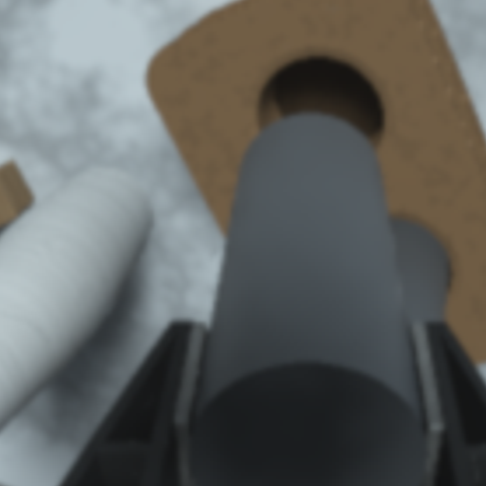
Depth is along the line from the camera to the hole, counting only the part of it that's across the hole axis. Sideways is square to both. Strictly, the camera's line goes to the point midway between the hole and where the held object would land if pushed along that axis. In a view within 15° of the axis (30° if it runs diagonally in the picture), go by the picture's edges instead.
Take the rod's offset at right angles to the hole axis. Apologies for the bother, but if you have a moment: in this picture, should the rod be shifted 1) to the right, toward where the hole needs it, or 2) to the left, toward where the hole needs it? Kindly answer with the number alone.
2
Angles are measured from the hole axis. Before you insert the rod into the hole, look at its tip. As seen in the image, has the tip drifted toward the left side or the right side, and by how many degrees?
The left side, 9 degrees
